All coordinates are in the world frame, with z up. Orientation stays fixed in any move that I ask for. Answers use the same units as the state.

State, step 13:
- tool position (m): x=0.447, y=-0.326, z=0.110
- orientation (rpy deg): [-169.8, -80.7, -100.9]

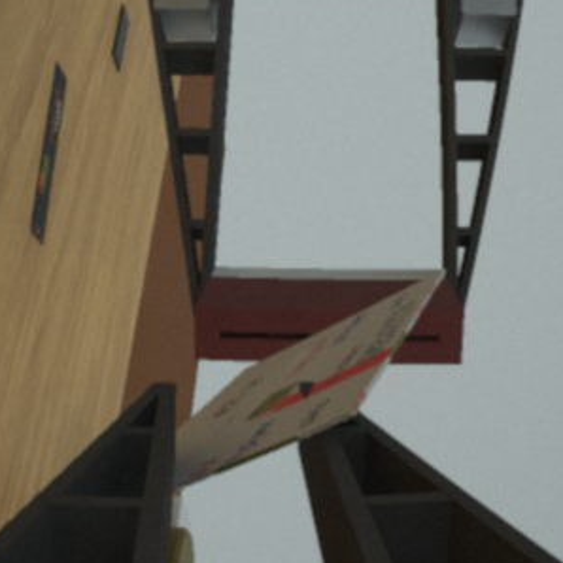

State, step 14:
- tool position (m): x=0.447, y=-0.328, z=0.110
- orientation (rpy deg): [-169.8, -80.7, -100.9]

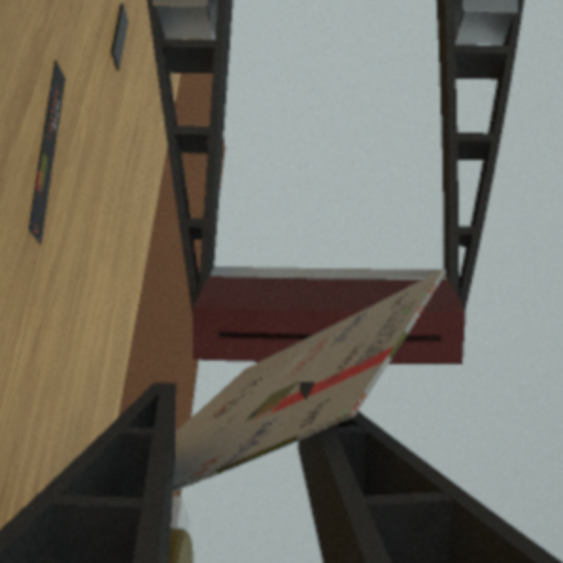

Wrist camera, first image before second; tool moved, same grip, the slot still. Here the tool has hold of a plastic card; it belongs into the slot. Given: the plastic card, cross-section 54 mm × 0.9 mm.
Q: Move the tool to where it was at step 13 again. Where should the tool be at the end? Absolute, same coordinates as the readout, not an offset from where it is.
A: x=0.447, y=-0.326, z=0.110
